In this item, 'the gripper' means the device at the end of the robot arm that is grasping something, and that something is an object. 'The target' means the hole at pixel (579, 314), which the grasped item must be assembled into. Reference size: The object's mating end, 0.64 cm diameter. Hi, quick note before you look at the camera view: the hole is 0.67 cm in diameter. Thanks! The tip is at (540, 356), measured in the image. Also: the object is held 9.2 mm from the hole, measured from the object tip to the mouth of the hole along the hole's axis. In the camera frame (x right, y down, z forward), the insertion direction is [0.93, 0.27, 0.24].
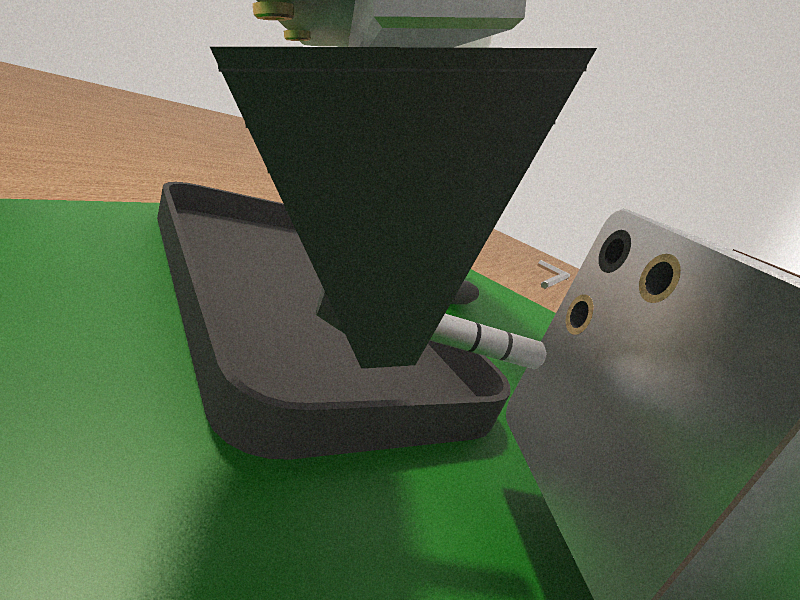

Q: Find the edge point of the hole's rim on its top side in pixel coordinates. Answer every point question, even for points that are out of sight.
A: (583, 300)
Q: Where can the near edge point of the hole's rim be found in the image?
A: (587, 316)
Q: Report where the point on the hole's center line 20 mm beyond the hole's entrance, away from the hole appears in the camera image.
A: (504, 290)
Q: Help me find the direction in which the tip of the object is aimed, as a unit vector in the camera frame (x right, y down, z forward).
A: [0.93, 0.27, 0.24]
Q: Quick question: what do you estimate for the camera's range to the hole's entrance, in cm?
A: 12.0 cm
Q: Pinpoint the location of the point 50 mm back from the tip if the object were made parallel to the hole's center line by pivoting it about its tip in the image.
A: (323, 294)
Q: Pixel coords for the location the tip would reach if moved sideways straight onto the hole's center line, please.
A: (545, 303)
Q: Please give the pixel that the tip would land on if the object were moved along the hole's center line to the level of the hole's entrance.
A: (575, 366)
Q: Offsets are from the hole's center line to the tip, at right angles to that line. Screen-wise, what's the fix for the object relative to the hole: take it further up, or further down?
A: Take it further up on the screen.
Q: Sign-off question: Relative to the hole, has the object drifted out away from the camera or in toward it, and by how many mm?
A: In toward the camera, 4.4 mm
